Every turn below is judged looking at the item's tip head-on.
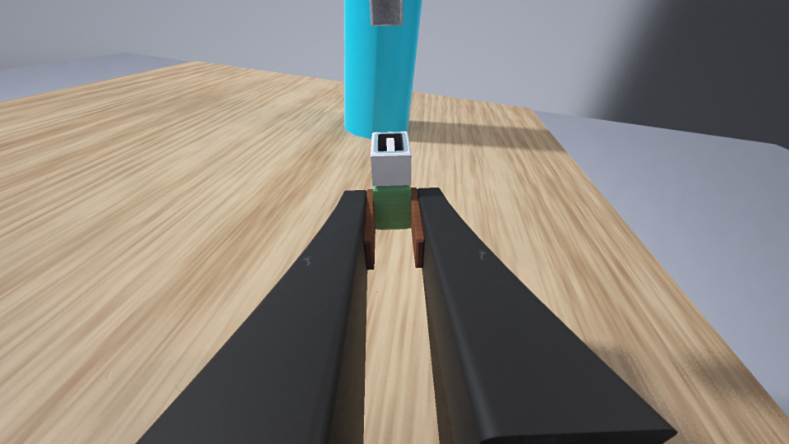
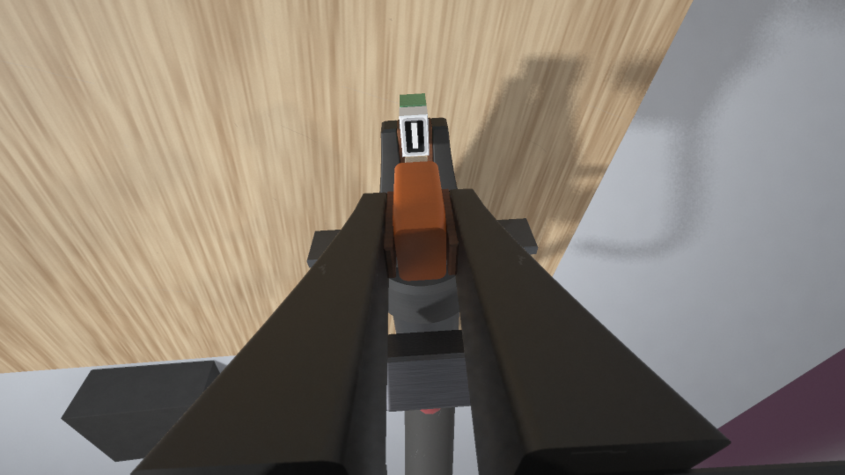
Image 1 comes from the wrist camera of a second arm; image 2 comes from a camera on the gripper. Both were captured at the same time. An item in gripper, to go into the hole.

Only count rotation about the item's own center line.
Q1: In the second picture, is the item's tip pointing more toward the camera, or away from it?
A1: Away
